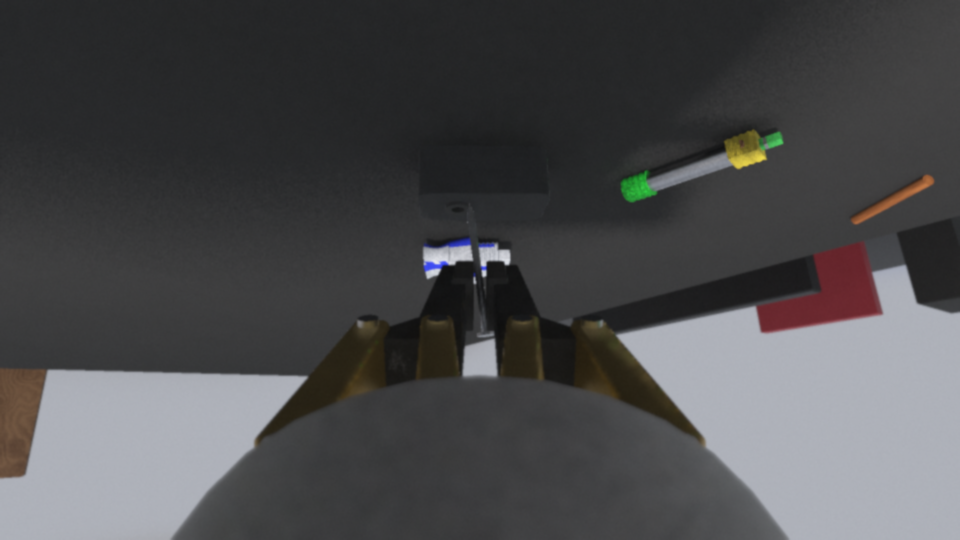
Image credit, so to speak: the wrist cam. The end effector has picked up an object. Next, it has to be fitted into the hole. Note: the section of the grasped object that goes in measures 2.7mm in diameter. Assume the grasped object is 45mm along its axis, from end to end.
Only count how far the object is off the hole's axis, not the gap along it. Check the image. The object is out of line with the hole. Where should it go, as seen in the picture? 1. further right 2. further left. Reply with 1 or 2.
2

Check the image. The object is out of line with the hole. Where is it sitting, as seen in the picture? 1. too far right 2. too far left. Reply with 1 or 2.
1

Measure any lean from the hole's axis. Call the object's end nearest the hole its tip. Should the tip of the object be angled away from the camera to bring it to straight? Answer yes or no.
yes

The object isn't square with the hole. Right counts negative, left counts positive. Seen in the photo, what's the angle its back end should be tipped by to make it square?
6°

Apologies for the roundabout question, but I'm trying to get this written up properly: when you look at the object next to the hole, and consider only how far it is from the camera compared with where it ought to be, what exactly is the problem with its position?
It's too close to the camera

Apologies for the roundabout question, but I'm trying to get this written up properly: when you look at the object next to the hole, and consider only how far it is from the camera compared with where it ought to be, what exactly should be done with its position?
Move it farther from the camera
